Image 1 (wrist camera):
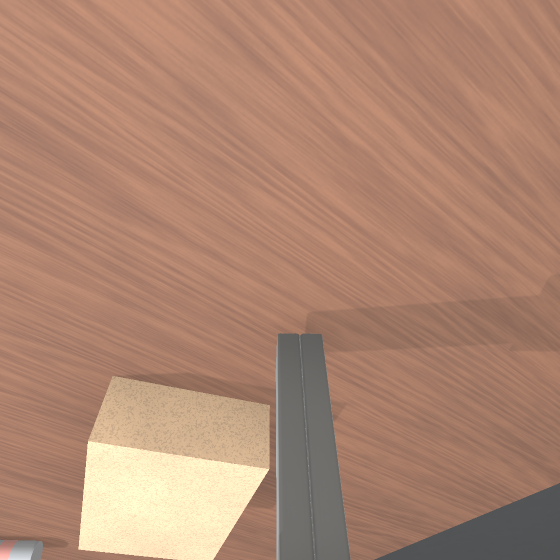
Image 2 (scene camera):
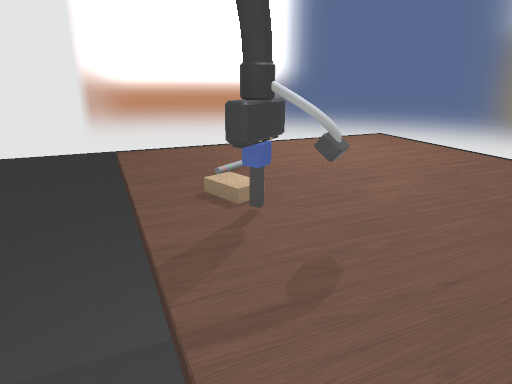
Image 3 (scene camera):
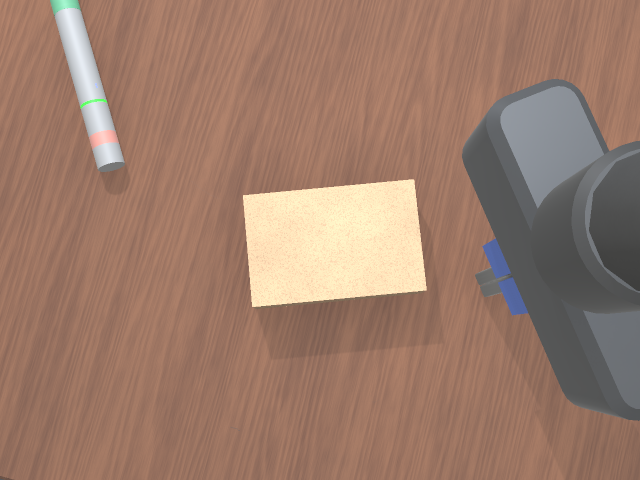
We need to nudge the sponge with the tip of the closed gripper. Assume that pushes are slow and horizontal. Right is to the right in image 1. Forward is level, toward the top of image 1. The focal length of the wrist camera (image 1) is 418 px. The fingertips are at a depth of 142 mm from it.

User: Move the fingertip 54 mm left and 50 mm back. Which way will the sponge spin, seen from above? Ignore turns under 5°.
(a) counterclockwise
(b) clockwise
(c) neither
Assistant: a

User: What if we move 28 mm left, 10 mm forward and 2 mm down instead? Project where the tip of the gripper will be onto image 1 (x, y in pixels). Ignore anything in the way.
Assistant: (212, 327)

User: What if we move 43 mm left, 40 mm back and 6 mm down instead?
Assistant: (190, 406)

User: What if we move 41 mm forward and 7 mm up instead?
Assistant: (303, 266)
